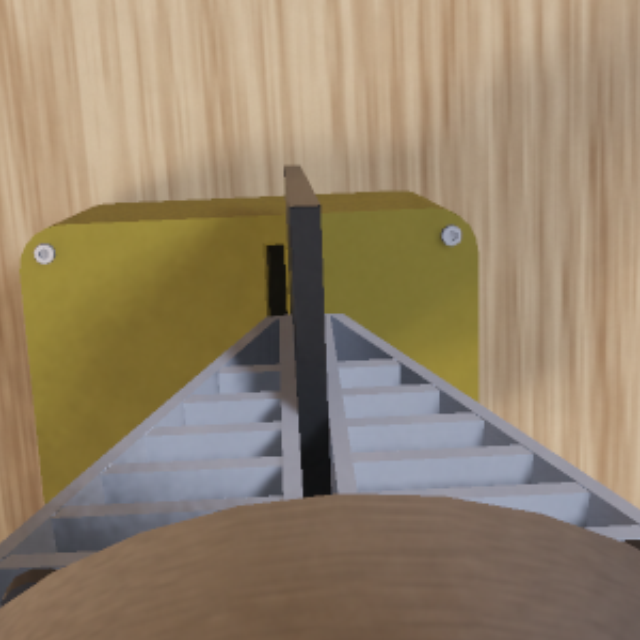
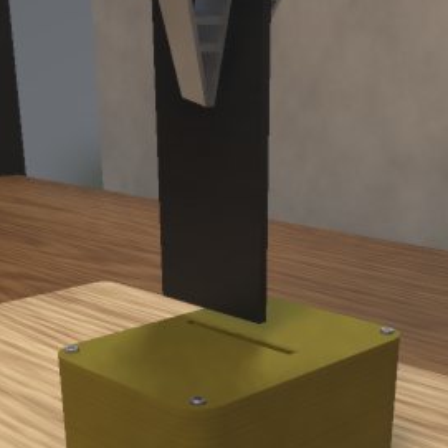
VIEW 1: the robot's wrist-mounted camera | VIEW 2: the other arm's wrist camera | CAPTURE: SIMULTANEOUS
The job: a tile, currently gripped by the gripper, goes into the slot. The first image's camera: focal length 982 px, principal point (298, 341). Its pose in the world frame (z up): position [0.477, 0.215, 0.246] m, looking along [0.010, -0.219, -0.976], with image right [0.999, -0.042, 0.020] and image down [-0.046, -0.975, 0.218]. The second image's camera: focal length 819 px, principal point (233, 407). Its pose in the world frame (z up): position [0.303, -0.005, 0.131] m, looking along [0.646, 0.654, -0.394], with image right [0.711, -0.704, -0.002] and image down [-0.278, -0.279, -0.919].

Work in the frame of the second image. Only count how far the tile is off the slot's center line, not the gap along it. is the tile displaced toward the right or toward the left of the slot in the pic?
toward the left

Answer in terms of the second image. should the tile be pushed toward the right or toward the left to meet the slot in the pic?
toward the right

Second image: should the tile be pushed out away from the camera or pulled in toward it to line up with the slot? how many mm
pulled in toward the camera, 14.2 mm

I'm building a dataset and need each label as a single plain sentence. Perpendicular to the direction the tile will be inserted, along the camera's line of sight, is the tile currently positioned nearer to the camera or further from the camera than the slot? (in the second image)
It is positioned further from the camera.

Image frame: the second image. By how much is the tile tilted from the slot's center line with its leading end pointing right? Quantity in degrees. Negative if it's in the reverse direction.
0
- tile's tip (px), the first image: (297, 283)
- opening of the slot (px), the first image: (280, 358)
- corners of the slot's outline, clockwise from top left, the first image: (266, 245), (284, 244), (294, 465), (277, 466)
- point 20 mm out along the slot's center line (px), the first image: (280, 383)
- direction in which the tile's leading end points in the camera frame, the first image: [-0.02, -0.22, 0.98]
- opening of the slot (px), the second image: (237, 335)
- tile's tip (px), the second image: (211, 308)
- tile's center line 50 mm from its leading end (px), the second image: (209, 148)
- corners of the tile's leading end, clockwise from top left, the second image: (162, 296), (169, 294), (266, 322), (259, 324)
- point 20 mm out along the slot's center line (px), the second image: (237, 272)
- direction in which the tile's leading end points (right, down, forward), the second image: [0.00, 0.92, 0.39]
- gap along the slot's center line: 4.5 mm
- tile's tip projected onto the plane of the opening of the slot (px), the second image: (211, 321)
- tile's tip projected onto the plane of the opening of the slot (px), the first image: (296, 280)
